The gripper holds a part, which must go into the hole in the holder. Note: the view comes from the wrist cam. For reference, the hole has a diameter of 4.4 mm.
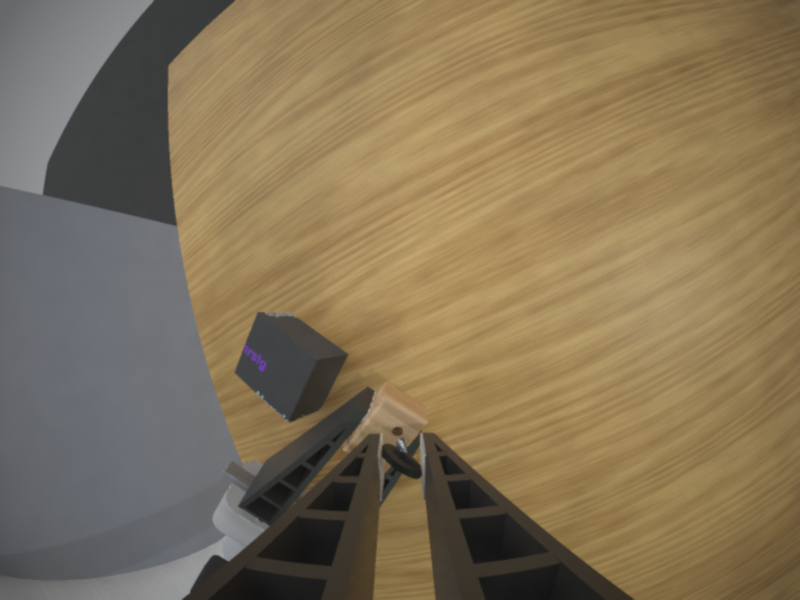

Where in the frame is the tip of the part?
(401, 443)

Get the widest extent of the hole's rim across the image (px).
12

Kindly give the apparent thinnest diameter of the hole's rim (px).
10

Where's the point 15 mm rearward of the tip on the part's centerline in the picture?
(401, 455)

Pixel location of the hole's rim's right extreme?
(403, 431)

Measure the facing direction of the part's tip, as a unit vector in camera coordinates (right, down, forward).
[0.00, 0.12, 0.99]

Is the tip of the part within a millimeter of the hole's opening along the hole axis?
Yes

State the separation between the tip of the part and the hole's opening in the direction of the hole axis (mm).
0.6

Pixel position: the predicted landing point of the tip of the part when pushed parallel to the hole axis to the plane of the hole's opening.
(401, 442)

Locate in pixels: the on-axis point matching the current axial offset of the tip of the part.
(397, 432)

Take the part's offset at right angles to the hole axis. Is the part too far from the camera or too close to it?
Too far from the camera, by 4.6 mm.

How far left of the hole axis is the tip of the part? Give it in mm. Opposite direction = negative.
-1.4

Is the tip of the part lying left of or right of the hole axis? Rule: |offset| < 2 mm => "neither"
neither

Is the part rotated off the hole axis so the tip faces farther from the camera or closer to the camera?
Farther

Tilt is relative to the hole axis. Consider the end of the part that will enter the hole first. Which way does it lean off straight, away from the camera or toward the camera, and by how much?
Away from the camera, 15°

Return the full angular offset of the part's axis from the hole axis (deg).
15
